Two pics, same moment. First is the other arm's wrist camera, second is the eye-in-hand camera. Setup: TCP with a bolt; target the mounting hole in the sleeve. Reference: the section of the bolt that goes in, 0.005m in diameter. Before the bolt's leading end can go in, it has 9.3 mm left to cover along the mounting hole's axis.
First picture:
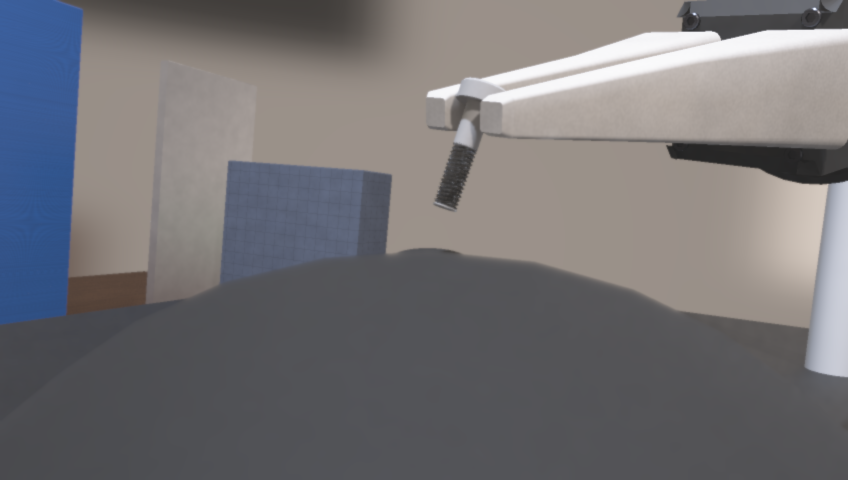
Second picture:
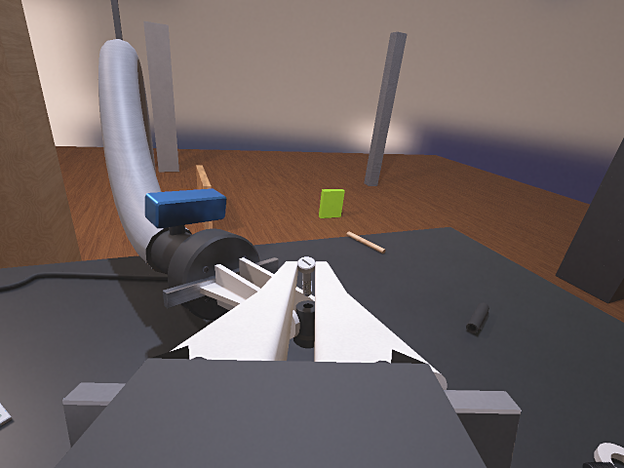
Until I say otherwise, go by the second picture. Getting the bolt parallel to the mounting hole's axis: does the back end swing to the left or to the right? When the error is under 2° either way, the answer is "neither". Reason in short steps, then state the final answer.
Tip at (307, 293)
20 mm back along its center line: (306, 268)
If it were straight, that would be at (307, 260)
The difference has a component of 0.8 px to the left
At about 1.83 px/mm, that's 0.8 / 1.83 = 0.4 mm
Its back end leans asin(0.4 / 20) = 1° that way, so its tip points to the right
Final answer: neither
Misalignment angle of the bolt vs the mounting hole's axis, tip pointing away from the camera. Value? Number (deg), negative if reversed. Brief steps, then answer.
If it were straight, the bolt would be seen about 65° from end-on
It's seen about 41° from end-on
Its back end leans 65 - 41 = 24° nearer to the camera, so its tip points further from the camera
Final answer: 24
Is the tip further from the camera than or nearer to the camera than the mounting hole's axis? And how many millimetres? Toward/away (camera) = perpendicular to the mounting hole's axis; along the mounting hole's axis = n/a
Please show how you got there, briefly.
The second picture: tip at (307, 293), mounting hole at (308, 305)
The first picture: tip at (444, 208), mounting hole at (429, 257)
Let g be the gap along the axis, d the offset away from the second picture's camera, and s the offset to the right in the second picture
s ≈ -0.7 mm
In the second picture it looks 6.9 mm out along the axis: 0.89 g + 0.46 d = 6.9
In the first picture it looks 2.7 mm across the axis (right is positive): -0.72 d - 0.69 s = 2.7
Solving: g = 9.3 mm, d = -3.1 mm
Final answer: Nearer, 3.1 mm
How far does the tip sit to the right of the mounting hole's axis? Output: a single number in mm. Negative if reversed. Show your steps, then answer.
Tip at (307, 293), mounting hole at (308, 305)
Gap along the axis ≈ 9.3 mm
Pushed straight in, it lands at (306, 308)
Its miss has a component of 1.3 px to the left
Scale that way ≈ 1.71 px/mm
Offset = 1.3 / 1.71 = 0.8 mm
Final answer: -0.8
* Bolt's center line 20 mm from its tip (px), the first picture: (478, 109)
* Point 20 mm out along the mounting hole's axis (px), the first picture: (431, 152)
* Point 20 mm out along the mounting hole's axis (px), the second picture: (308, 274)
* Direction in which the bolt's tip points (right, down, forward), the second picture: [0.01, 0.78, 0.62]
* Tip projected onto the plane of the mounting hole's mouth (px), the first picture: (443, 255)
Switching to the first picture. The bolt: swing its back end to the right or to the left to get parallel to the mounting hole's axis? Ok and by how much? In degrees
Left, 18°
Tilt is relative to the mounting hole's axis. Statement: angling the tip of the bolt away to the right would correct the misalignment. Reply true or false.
true
